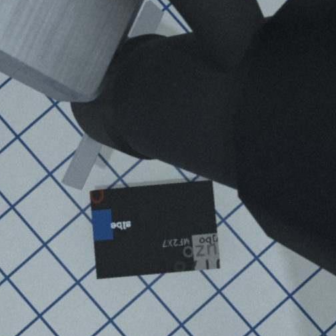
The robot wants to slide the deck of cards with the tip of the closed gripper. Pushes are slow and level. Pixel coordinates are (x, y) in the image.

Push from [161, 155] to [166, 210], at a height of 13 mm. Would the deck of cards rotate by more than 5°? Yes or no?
Yes
